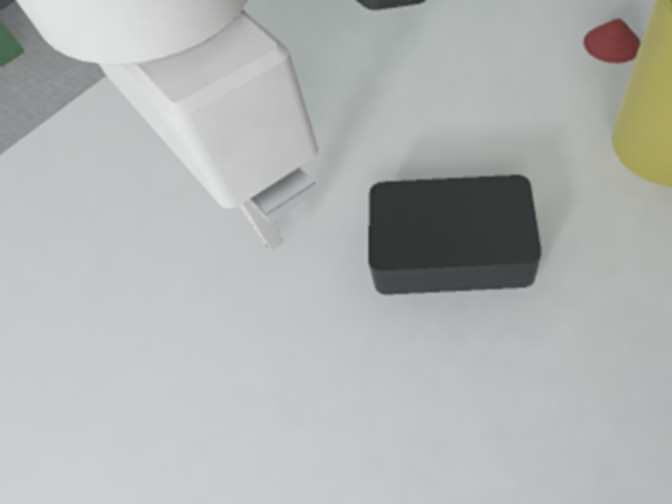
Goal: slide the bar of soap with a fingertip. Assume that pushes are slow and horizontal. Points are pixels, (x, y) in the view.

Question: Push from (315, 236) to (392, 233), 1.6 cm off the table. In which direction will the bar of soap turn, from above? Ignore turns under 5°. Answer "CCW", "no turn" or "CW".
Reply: no turn

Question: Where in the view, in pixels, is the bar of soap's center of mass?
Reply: (452, 234)

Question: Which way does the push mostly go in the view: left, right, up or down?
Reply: right
